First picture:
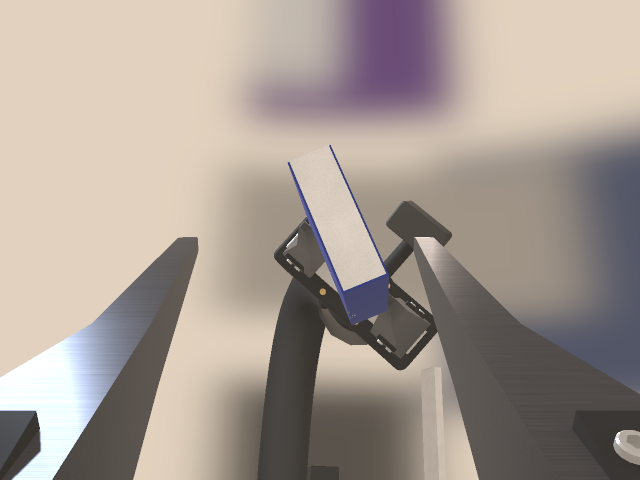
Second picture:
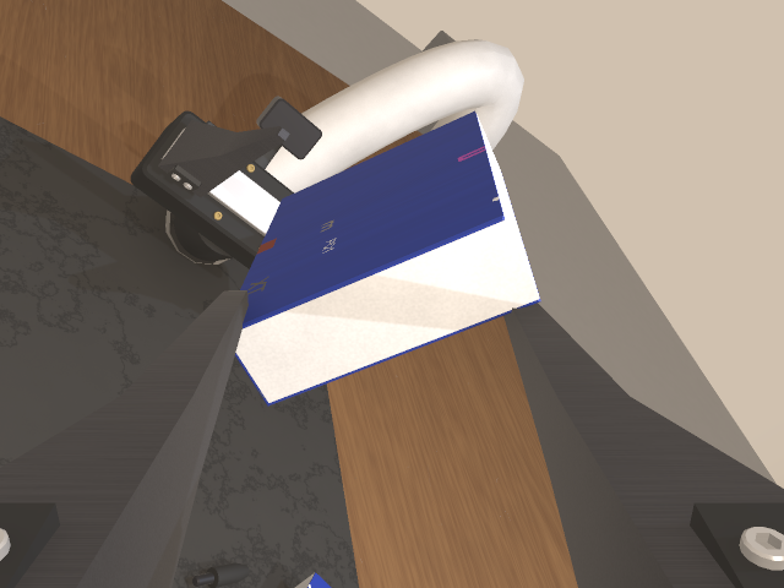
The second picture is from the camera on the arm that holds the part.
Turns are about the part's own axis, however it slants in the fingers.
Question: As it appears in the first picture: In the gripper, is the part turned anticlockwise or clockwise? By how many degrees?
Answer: clockwise, 26 degrees

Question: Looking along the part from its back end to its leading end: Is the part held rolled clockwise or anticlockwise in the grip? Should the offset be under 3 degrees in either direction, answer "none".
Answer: anticlockwise

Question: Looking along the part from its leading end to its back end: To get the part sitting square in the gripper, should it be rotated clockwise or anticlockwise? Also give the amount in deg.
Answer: anticlockwise, 26 degrees

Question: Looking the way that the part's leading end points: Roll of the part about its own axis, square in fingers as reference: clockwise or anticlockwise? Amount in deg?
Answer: anticlockwise, 26 degrees
